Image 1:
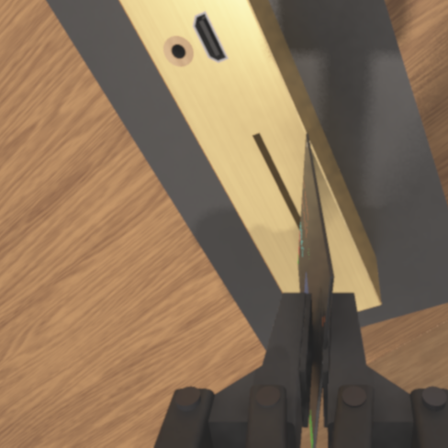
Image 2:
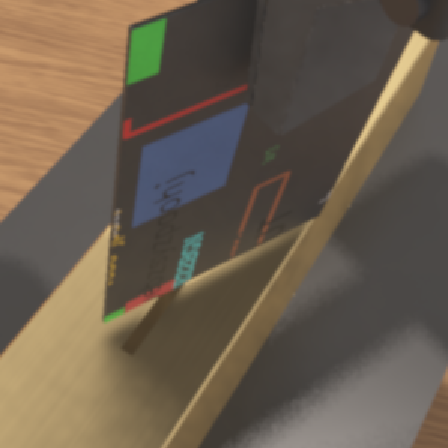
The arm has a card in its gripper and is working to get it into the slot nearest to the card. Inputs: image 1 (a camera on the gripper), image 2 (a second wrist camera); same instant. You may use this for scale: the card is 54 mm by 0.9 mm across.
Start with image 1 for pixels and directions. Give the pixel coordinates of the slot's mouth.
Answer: [288, 199]
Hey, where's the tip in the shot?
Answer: [302, 202]
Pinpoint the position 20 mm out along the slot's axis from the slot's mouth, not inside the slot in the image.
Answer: [282, 227]
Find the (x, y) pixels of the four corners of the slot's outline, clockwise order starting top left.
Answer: [252, 135], [259, 132], [319, 255], [312, 257]
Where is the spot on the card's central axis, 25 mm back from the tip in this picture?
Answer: [306, 236]
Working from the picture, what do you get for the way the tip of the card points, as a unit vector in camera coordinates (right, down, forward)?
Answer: [-0.12, -0.48, 0.87]
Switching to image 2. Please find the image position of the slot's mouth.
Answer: [200, 251]
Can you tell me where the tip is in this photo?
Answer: [216, 265]
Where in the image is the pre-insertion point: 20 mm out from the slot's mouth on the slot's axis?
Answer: [204, 198]
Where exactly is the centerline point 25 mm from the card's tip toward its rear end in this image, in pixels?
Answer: [236, 205]
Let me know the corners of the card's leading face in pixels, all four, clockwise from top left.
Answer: [108, 317], [311, 215], [314, 218], [110, 320]
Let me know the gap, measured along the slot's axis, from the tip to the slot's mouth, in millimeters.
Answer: 2.0
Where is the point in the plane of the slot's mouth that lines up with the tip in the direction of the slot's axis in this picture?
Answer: [215, 270]
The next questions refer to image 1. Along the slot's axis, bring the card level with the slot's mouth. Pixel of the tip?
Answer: [302, 199]
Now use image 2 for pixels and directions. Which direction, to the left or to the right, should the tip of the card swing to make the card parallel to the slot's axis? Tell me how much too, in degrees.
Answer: 6° right
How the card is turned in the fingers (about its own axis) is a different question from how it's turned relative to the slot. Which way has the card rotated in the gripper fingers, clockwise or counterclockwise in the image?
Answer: Clockwise
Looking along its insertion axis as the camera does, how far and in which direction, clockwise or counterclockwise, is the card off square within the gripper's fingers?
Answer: It's 5° clockwise off square in the fingers.
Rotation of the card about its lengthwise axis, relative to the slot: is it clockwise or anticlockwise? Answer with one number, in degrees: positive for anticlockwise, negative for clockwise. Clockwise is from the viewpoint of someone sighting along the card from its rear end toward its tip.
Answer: -26
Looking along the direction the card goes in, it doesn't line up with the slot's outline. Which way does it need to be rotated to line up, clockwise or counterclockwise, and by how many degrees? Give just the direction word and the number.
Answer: counterclockwise 26
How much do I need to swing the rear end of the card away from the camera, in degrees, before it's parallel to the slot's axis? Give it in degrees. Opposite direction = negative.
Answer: 4
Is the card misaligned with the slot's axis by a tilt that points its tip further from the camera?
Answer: yes
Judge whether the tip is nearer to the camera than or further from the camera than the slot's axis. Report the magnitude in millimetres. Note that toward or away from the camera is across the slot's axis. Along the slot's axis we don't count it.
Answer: 4.2 mm nearer
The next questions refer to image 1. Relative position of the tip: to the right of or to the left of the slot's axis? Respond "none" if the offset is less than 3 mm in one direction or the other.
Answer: right
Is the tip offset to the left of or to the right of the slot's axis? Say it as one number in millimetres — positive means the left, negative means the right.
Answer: -5.6
